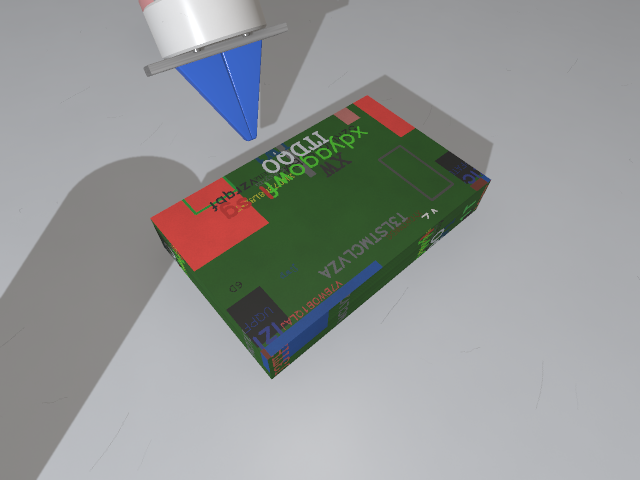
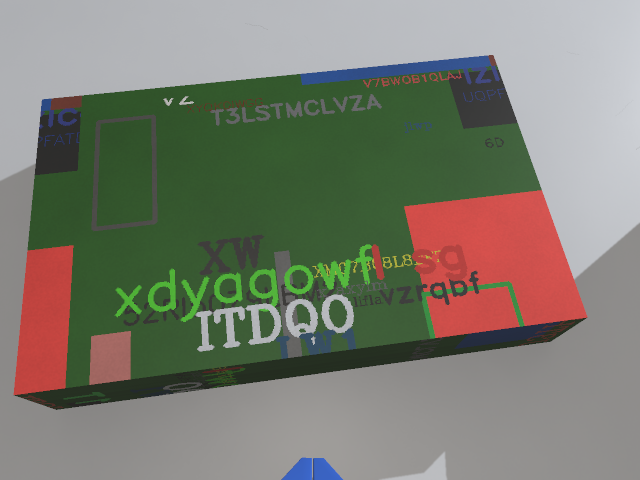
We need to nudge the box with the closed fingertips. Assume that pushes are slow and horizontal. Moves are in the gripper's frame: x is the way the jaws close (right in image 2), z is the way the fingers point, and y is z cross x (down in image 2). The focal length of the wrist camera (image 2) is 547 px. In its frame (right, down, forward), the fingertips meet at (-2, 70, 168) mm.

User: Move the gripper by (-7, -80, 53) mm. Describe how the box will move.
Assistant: It slides along with almost no turn.
